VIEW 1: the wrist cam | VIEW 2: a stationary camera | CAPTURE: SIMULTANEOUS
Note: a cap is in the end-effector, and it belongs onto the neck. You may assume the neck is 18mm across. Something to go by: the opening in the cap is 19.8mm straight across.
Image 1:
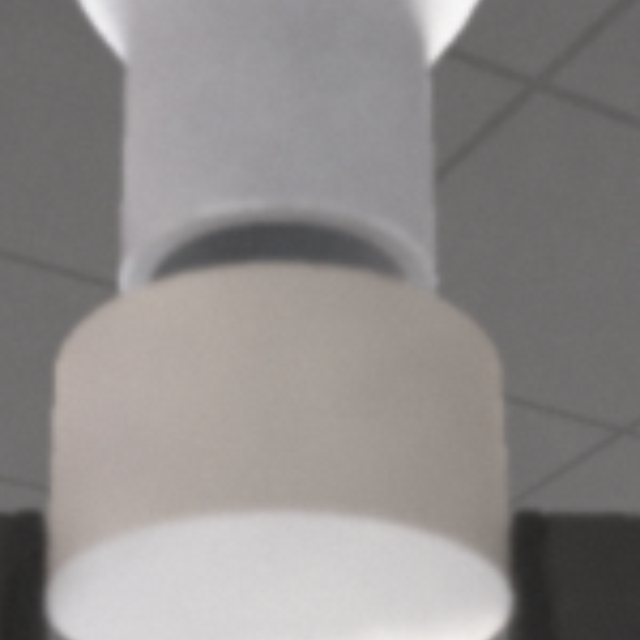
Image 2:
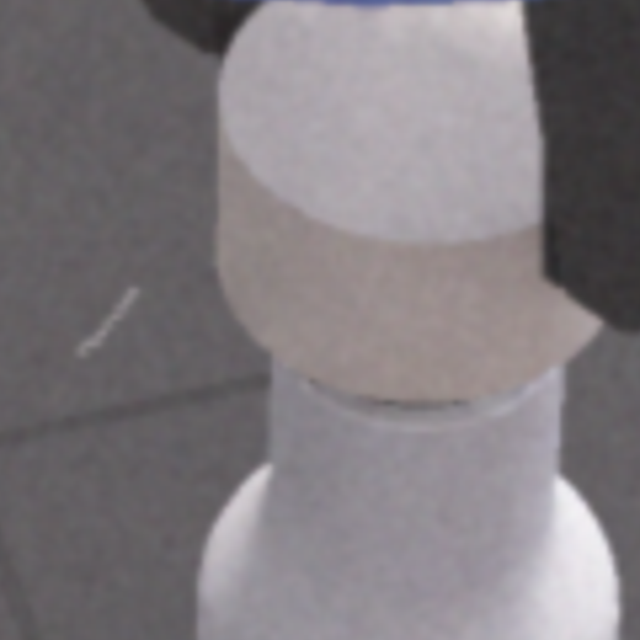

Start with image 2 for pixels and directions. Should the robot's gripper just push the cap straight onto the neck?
Yes. It's lined up and straight, so slide it straight on.
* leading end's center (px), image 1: [278, 380]
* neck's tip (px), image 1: [278, 294]
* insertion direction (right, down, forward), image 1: [0.00, -0.94, 0.35]
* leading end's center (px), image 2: [419, 257]
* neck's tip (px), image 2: [418, 320]
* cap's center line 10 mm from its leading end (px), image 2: [424, 140]
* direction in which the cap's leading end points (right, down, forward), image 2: [-0.02, 0.73, 0.68]
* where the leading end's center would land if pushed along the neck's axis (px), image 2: [416, 321]
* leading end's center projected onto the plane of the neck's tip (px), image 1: [278, 292]
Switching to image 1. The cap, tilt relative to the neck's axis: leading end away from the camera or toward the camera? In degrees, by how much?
0 degrees
